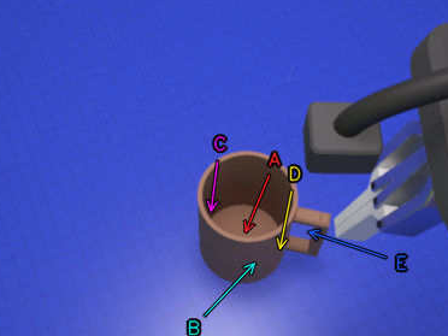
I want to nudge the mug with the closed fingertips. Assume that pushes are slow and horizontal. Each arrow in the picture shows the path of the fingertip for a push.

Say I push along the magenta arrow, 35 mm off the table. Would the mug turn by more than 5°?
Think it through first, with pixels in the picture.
The push goes from (217, 161) to (211, 210).
In the picture, it goes mostly down.
The center of mass is at (251, 225).
The push's line passes left of the center of mass.
Pushing down, left of the center of mass, turns it counterclockwise.
Answer: Yes
